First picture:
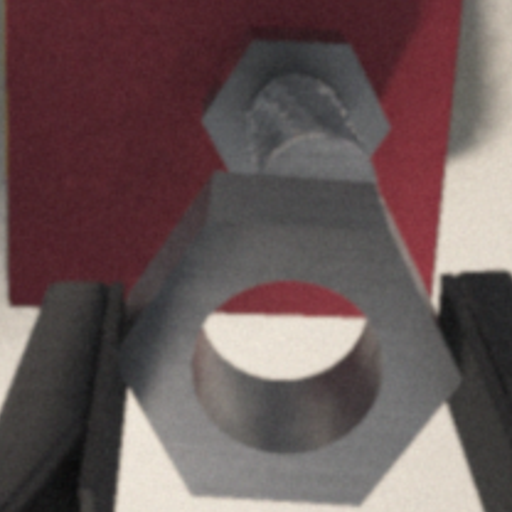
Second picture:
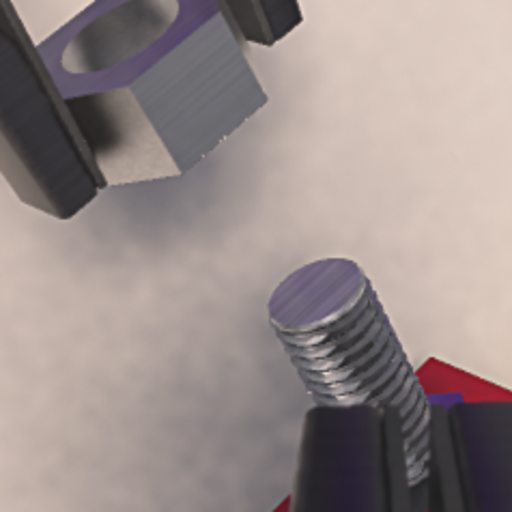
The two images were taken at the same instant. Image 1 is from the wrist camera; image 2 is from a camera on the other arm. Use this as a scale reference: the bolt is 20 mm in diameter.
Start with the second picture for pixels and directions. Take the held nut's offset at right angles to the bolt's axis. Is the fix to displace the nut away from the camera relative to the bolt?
Yes
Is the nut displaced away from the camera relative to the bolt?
No
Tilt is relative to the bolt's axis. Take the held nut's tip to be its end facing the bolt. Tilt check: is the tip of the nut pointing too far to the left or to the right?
right
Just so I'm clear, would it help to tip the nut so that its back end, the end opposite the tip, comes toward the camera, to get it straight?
No
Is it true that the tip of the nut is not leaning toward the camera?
Yes
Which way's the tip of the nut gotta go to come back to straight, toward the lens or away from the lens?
Toward
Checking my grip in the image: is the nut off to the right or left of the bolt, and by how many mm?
Left, 7.6 mm
